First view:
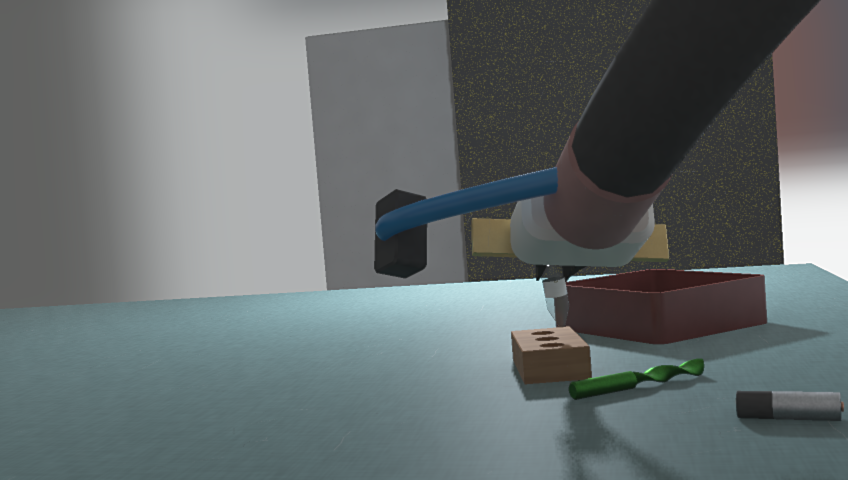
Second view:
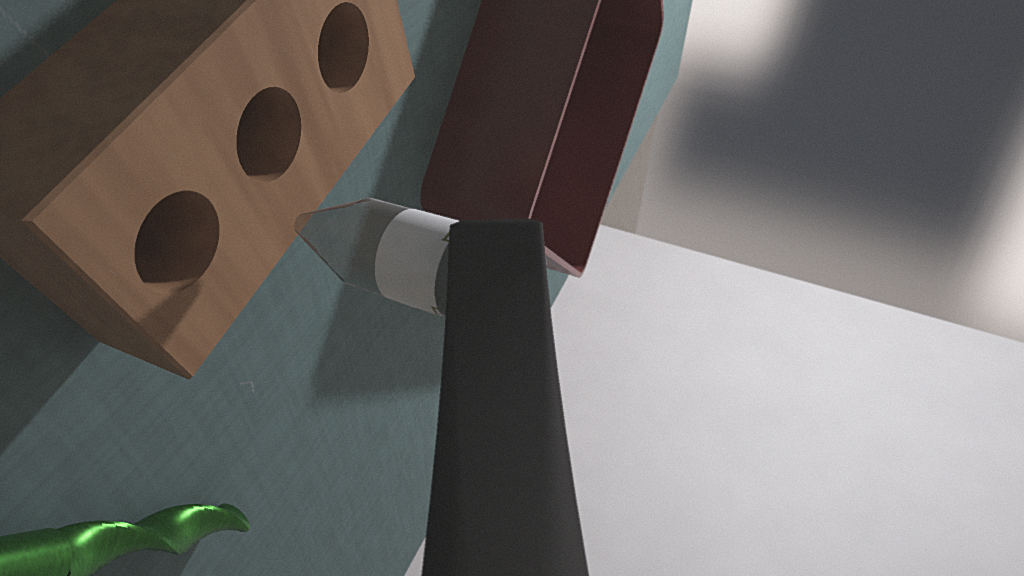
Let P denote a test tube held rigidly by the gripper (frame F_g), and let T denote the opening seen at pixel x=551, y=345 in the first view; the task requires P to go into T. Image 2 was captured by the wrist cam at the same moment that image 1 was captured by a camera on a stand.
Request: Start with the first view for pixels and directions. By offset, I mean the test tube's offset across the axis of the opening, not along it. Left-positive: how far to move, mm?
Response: 8 mm

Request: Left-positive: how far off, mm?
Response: -8 mm

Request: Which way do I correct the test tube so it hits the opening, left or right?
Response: left

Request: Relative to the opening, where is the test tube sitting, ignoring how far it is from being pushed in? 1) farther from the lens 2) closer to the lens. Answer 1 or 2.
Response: 1

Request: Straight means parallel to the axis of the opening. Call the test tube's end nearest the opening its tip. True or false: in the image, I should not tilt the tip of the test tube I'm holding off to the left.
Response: False

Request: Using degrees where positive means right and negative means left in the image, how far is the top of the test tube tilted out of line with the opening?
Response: -6°

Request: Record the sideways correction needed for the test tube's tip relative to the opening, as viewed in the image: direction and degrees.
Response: Left, 6°

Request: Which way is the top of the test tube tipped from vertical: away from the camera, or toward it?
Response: toward
